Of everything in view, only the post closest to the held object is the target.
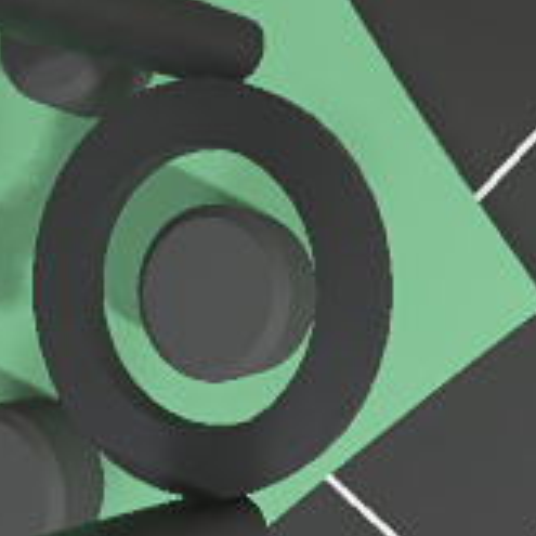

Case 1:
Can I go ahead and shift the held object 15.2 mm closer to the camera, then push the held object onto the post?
No. That move goes the wrong way. Tilt the held object's back end 4 degrees closer to the camera, pivoting on its leading end. Move the held object 15.2 mm farther from the camera. Then slide it straight on.
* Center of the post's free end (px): (206, 293)
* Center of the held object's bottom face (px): (211, 287)
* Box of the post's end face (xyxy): [143, 217, 272, 369]
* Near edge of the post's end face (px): (272, 292)
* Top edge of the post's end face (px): (206, 217)
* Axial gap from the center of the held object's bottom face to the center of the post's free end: 36.7 mm
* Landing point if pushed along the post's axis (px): (305, 287)
